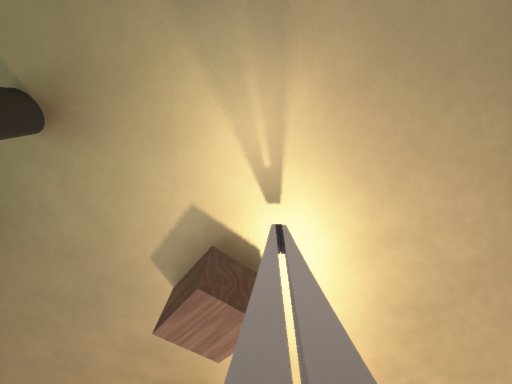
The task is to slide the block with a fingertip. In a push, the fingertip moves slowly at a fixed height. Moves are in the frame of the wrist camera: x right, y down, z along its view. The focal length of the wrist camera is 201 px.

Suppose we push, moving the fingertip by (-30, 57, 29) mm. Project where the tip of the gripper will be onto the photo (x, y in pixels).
(233, 299)

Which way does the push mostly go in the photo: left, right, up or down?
down

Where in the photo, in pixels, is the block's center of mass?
(215, 304)

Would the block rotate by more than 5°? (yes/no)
yes

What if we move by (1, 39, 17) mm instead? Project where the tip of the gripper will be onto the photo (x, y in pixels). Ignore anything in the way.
(277, 280)

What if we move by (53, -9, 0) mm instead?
(369, 211)
